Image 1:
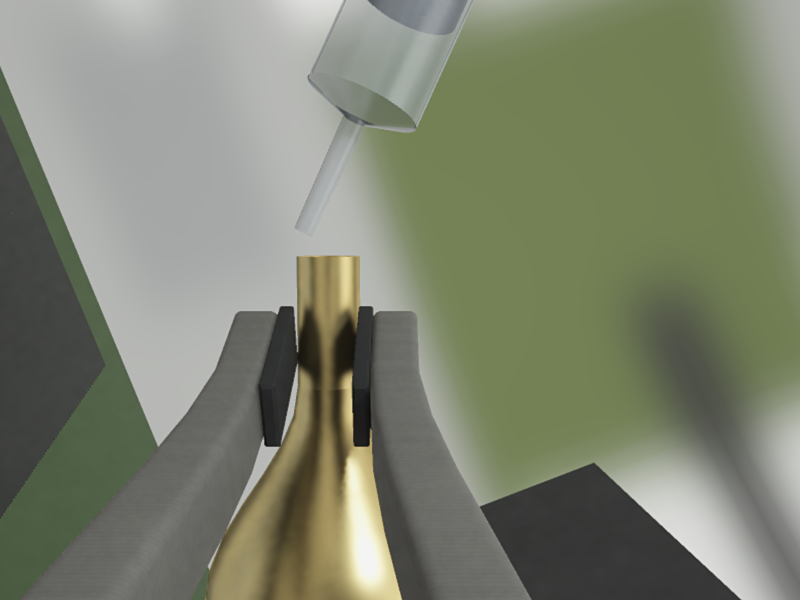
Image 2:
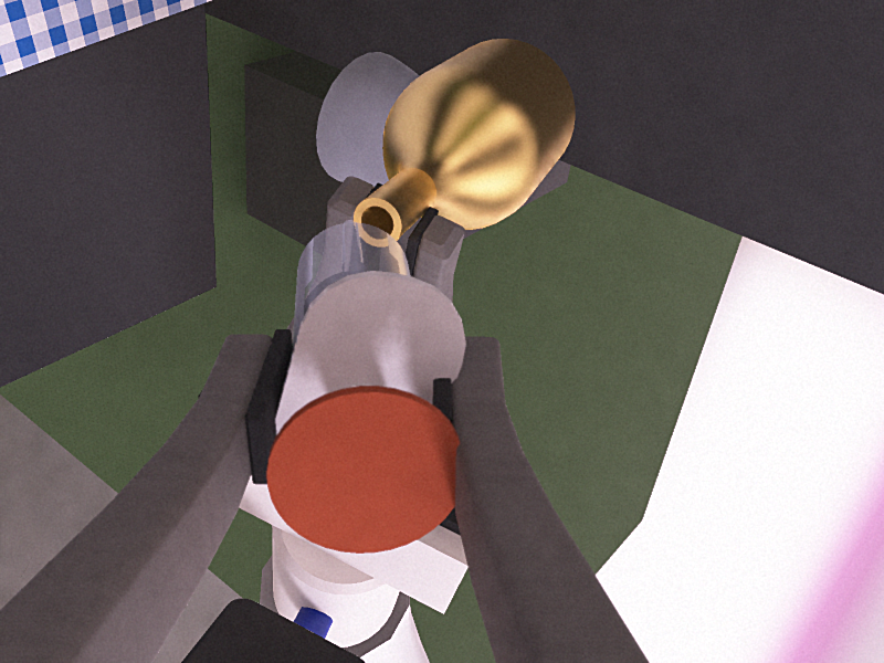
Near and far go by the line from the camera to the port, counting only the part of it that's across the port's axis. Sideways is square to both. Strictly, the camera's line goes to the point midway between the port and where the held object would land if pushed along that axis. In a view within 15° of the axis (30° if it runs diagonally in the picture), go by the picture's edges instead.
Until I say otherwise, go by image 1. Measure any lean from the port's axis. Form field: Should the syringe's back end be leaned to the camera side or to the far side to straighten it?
The back end should be leaned 5.5° to the camera side.

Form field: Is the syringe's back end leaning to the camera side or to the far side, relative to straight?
The back end leans 5.5° to the far side.

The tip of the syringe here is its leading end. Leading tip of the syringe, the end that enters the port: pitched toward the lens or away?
Toward the lens

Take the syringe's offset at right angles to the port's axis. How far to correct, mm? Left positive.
-4.1 mm

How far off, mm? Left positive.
4.1 mm

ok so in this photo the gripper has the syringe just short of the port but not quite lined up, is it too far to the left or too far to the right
too far to the left

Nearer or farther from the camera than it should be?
nearer

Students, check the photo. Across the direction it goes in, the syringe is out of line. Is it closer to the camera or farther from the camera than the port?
Closer

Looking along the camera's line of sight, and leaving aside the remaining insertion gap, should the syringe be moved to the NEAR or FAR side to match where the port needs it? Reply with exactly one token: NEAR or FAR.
FAR

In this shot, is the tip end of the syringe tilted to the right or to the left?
It's tilted to the left.

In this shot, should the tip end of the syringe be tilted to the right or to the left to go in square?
It should be tilted to the right.
